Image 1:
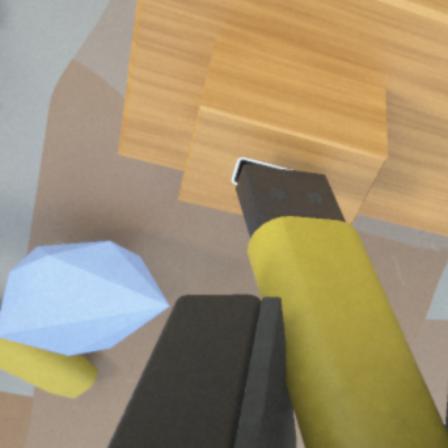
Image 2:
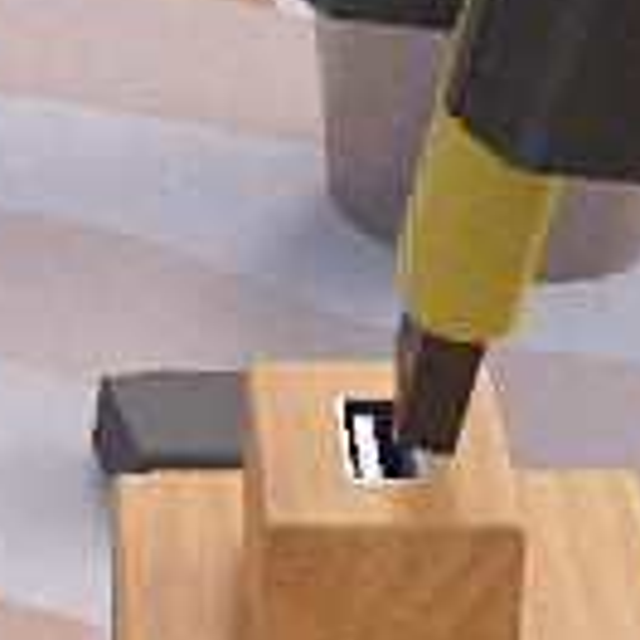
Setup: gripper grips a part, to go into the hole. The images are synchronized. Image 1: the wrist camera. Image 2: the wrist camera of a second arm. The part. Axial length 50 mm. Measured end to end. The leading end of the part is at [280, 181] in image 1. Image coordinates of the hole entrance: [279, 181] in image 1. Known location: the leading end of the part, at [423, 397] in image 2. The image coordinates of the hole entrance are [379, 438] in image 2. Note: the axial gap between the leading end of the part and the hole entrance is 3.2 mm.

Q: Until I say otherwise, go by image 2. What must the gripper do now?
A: Tilt the part's rear end 10° left and 15° farther from the camera, pivoting on its leading end. Twist it 4° counterclockwise, as seen from its rear end. Move the part 3 mm left and 1 mm closer to the camera. Then slide it straight in.
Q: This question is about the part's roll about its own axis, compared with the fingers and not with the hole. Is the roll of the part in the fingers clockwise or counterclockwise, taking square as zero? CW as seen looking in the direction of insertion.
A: Clockwise
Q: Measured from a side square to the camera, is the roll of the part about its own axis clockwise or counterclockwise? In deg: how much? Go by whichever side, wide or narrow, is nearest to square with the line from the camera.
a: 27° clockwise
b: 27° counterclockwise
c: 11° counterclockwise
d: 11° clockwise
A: c
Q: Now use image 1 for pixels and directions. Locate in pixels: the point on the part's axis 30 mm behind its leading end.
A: [346, 356]
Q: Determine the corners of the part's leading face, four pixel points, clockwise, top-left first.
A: [243, 162], [325, 173], [314, 197], [234, 189]
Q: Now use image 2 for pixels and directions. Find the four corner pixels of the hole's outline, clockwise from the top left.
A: [340, 399], [404, 399], [420, 479], [353, 479]
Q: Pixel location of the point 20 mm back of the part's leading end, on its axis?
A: [482, 195]
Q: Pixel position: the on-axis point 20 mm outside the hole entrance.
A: [387, 193]
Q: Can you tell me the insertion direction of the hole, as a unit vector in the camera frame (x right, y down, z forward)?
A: [0.02, 0.92, 0.39]
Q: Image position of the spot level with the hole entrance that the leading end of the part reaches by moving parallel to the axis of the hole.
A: [422, 435]
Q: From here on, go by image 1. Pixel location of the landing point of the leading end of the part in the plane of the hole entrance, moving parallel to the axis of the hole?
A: [282, 164]
